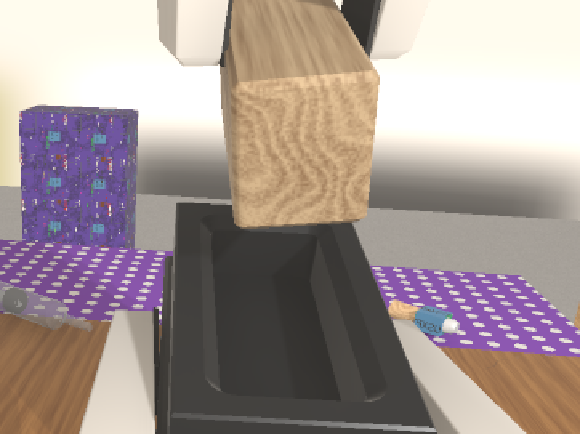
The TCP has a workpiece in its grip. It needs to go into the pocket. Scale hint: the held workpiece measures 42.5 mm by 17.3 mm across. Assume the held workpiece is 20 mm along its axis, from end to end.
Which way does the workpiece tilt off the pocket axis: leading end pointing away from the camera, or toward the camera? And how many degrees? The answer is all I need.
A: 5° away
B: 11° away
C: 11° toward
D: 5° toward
A
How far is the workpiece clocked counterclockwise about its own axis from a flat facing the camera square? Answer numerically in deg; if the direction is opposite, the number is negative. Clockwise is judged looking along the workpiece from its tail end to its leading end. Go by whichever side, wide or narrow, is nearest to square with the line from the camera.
7
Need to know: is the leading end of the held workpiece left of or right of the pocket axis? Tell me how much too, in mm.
Left, 2 mm
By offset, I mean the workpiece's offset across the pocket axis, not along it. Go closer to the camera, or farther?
Closer.
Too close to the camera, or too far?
Too far.
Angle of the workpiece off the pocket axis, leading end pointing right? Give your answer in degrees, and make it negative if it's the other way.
7
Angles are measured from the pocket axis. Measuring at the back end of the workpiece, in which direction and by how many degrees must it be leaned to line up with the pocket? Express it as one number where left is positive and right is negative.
-7°
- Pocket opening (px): [278, 290]
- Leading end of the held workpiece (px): [283, 157]
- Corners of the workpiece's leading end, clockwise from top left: [226, 109], [314, 101], [359, 221], [241, 229]
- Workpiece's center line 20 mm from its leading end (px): [285, 24]
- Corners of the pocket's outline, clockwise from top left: [211, 218], [319, 223], [372, 391], [221, 383]
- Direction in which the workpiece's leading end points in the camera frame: [0.10, 0.79, 0.61]
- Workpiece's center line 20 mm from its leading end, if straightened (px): [303, 21]
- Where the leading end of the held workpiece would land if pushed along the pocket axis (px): [272, 232]
